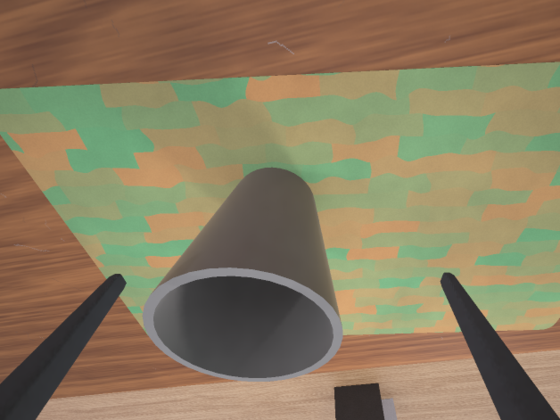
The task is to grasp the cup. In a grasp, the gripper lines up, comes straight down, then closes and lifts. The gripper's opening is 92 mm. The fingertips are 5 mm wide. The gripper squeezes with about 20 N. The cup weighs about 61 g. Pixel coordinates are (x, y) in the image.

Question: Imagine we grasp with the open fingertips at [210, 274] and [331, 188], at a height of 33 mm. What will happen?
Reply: It's held firmly, and lifts cleanly.
